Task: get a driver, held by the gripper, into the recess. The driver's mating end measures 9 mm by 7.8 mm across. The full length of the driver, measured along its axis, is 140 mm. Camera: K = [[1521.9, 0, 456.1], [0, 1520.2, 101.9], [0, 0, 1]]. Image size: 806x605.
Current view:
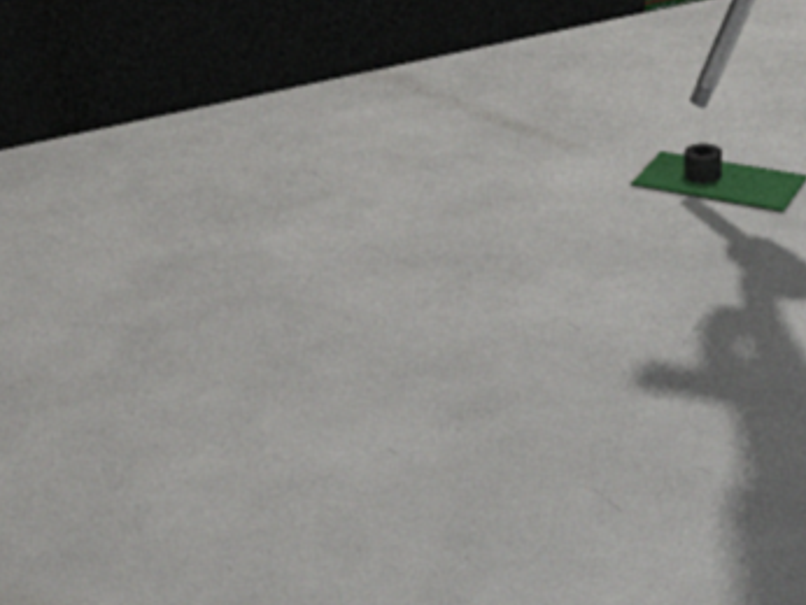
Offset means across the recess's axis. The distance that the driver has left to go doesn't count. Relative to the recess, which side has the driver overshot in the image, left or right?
Left
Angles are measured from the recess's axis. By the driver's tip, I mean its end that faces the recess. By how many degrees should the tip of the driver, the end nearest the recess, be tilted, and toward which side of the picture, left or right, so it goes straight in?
20° to the right
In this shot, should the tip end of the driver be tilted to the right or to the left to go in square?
It should be tilted to the right.
